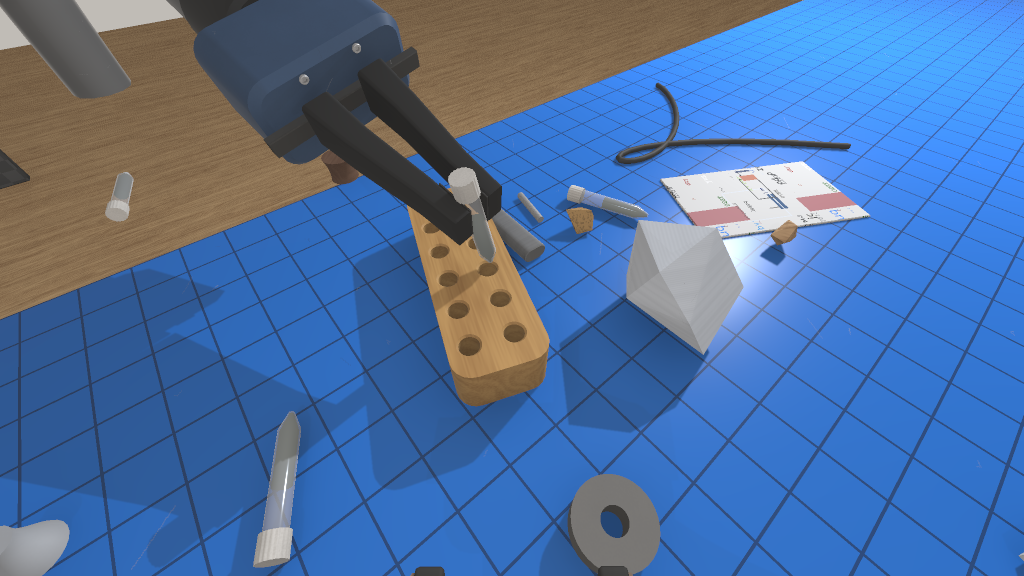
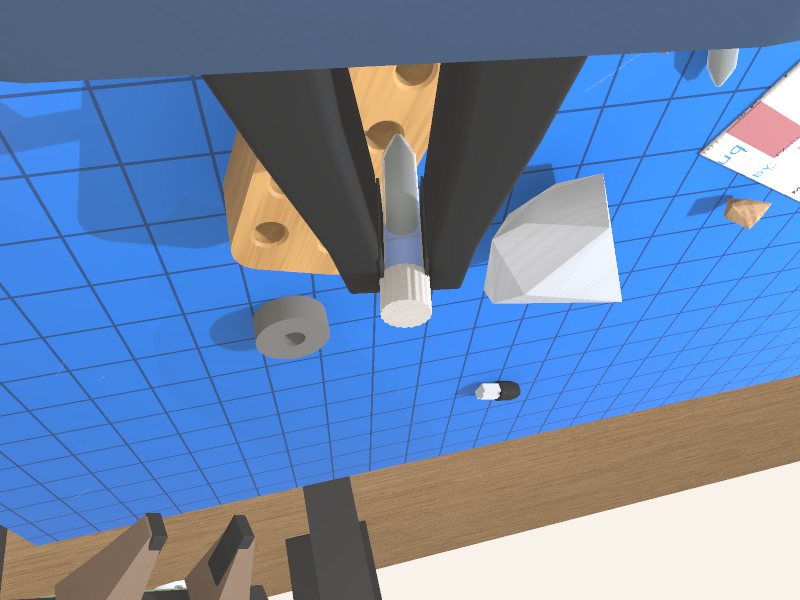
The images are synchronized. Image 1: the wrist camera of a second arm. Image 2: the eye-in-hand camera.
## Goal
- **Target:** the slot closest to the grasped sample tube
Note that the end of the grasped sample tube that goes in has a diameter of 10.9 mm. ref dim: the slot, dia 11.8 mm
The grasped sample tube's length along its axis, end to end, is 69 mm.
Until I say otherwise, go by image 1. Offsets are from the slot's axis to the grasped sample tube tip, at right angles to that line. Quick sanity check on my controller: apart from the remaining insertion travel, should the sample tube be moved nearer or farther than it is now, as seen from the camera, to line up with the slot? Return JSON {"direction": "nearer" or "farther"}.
{"direction": "nearer"}

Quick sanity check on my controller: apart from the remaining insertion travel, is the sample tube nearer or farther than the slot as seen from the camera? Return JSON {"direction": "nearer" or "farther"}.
{"direction": "farther"}

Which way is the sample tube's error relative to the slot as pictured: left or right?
Right

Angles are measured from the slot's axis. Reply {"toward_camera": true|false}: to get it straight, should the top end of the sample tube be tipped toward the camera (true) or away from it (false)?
{"toward_camera": false}

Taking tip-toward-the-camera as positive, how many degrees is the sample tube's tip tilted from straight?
-8 degrees

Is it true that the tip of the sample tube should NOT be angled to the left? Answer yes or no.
no

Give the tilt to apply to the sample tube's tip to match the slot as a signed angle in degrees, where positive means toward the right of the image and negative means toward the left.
-9°

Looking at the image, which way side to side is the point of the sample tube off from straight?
Right
